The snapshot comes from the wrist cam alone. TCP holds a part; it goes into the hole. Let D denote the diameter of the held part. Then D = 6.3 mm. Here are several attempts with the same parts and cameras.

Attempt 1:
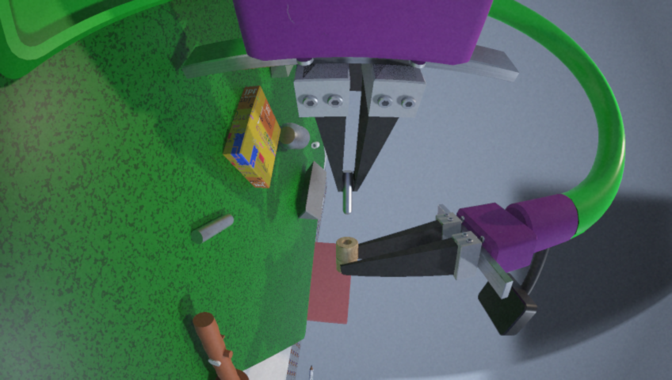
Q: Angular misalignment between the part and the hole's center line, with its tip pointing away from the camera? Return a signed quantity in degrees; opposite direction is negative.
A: 0.0
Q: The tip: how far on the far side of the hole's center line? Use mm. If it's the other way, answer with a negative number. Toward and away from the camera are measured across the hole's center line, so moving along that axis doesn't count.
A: 0
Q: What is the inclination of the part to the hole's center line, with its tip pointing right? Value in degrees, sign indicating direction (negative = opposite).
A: 0.0
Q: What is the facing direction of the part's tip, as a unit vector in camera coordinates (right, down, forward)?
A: [0.01, 0.94, 0.34]

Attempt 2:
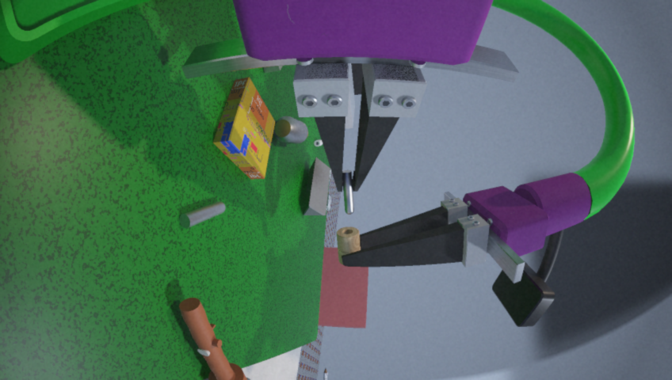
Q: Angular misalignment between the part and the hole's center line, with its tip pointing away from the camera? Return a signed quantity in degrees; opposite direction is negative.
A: 1.0
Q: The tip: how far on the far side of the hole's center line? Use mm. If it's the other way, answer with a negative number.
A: 1
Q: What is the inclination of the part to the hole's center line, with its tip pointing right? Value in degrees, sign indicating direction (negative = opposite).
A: 0.2
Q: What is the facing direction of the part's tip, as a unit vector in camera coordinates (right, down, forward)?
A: [0.08, 0.94, 0.33]
